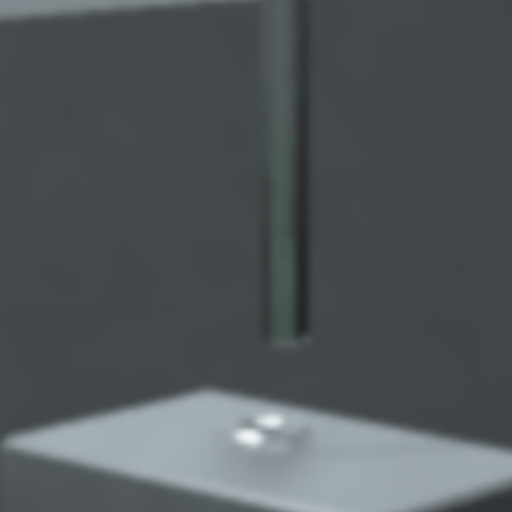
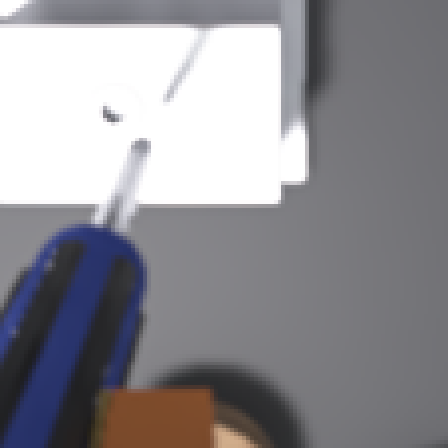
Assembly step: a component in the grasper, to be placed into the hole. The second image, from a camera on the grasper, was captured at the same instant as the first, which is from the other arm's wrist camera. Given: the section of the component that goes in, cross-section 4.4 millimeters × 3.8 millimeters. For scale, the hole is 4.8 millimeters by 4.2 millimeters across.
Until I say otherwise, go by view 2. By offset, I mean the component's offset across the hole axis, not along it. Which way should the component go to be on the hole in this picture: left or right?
left

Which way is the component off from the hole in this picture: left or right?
right

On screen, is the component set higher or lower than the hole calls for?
lower

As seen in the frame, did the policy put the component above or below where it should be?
Below

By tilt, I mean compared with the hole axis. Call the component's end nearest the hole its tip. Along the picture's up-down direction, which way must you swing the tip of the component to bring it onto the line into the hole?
Downward

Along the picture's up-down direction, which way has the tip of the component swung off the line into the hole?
Upward
